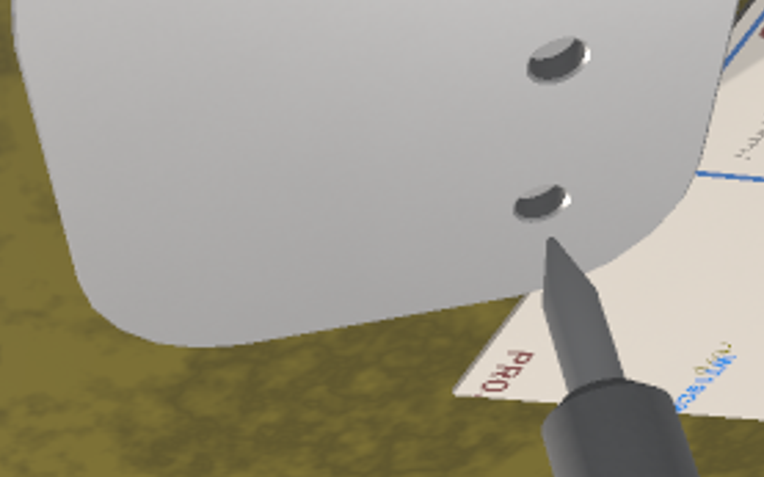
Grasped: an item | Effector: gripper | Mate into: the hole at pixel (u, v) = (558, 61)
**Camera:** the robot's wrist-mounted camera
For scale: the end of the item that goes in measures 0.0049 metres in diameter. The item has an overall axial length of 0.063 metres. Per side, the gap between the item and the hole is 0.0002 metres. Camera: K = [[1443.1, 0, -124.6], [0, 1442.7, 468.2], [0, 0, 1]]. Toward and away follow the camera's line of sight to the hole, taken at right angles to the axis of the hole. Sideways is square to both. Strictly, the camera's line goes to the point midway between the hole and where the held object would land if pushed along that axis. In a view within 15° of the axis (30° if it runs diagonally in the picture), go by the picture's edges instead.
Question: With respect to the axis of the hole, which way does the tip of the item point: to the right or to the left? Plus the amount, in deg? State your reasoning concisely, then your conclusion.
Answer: Tip at (550, 239)
20 mm back along its center line: (603, 408)
If it were straight, that would be at (608, 402)
The difference has a component of 6.9 px to the left
At about 12.26 px/mm, that's 6.9 / 12.26 = 0.6 mm
Its tail end leans asin(0.6 / 20) = 2° that way, so its tip points to the right
=> right, 2 deg

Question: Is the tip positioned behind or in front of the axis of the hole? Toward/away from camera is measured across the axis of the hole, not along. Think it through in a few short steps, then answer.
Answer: Tip at (550, 239), hole at (558, 61)
Gap along the axis ≈ 17.5 mm
Pushed straight in, it lands at (507, 116)
Its miss has a component of 31.3 px away from the viewer
Scale that way ≈ 6.7 px/mm
Offset = 31.3 / 6.7 = 4.7 mm
=> behind

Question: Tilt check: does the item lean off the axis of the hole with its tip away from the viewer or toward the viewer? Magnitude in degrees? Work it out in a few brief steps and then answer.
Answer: Tip at (550, 239)
20 mm back along its center line: (603, 408)
If it were straight, that would be at (608, 402)
The difference has a component of 4.6 px away from the viewer
At about 5.9 px/mm, that's 4.6 / 5.9 = 0.8 mm
Its tail end leans asin(0.8 / 20) = 2° that way, so its tip points toward the viewer
=> toward, 2 deg

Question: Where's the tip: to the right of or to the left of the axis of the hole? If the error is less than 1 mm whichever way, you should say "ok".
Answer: left
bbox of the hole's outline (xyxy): [530, 40, 586, 81]
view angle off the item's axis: 54 deg
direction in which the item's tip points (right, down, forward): [0.00, -0.85, 0.52]
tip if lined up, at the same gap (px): (607, 185)
